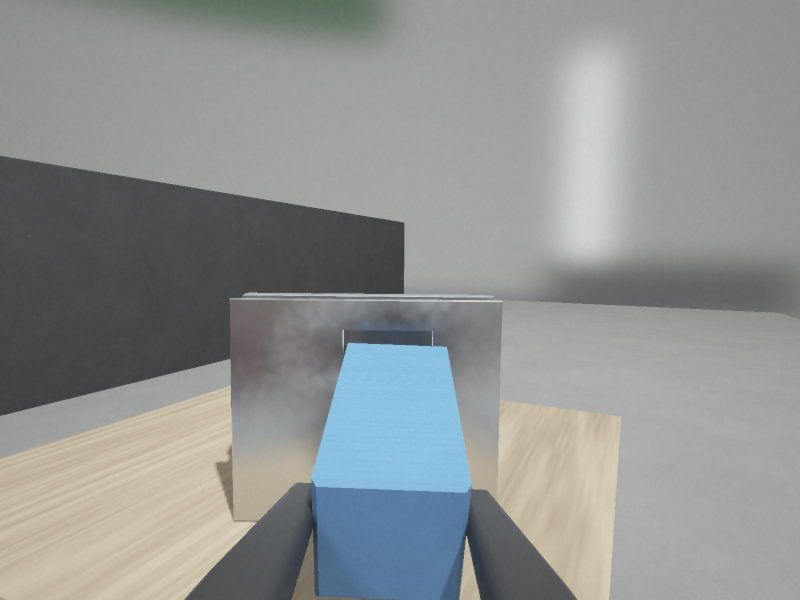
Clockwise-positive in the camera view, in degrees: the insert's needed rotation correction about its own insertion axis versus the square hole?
-2°
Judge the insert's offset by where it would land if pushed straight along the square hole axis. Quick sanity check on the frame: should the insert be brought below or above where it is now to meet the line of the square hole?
Above
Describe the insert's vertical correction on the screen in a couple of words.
Move it up
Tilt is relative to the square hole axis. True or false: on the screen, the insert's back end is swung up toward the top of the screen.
False
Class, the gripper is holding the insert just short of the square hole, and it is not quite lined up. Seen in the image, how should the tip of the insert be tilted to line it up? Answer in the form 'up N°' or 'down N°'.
down 15°
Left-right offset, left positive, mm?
-3 mm
